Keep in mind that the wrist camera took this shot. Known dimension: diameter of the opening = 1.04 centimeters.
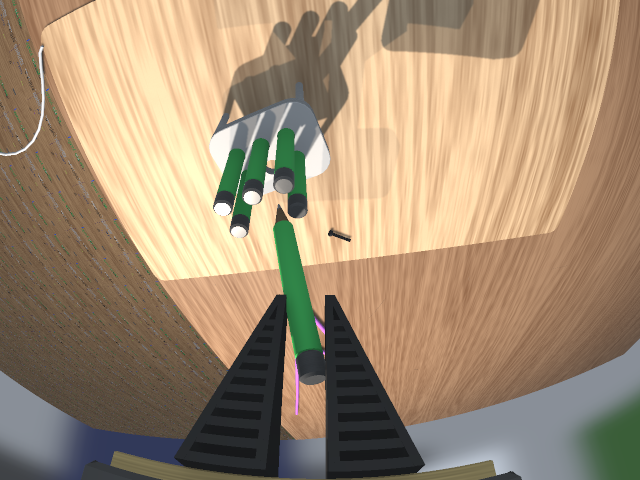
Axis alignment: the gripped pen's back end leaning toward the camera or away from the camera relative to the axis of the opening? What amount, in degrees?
Toward, 2 deg

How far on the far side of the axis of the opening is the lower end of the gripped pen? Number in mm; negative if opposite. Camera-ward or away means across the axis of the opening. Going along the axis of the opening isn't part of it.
-1

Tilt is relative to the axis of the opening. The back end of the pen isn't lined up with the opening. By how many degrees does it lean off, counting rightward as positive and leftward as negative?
+8°

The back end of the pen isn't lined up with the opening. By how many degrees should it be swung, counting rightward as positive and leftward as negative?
-8°
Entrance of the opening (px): (272, 167)
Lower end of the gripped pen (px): (278, 204)
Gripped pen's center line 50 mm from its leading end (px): (292, 277)
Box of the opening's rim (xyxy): [263, 159, 280, 174]
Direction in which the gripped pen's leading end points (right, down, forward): [-0.20, -0.67, 0.72]
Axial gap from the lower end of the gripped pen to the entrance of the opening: 39 mm
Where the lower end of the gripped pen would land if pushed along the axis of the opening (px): (280, 166)
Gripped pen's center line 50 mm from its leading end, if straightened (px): (275, 279)
